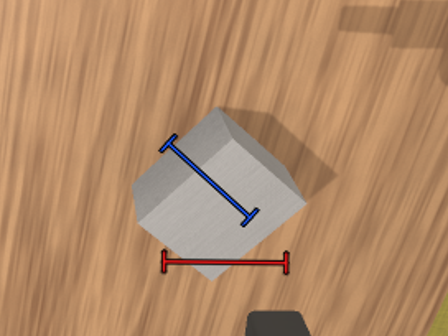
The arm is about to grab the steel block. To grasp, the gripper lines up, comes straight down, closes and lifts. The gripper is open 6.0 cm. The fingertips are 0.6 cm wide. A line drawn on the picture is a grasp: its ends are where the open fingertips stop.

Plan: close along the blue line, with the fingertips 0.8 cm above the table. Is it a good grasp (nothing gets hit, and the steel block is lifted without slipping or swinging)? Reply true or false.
true
